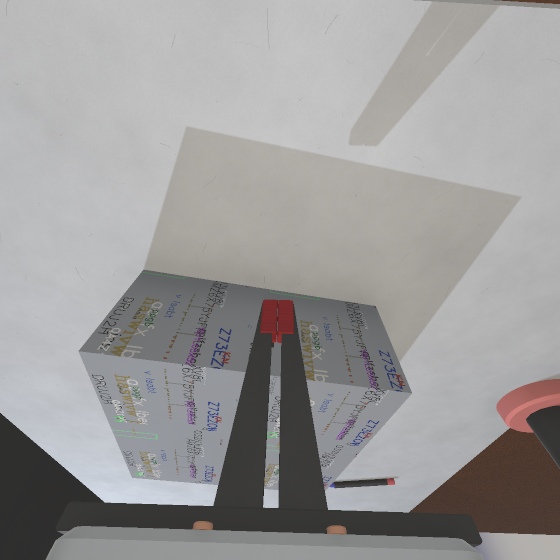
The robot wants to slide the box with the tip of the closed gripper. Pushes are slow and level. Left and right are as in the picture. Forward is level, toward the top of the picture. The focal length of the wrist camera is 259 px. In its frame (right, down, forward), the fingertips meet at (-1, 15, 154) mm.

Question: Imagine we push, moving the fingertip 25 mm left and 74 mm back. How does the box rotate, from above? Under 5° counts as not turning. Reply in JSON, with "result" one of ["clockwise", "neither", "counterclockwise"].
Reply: {"result": "neither"}

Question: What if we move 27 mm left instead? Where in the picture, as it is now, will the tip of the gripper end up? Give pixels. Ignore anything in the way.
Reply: (233, 304)

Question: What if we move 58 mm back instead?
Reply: (278, 365)
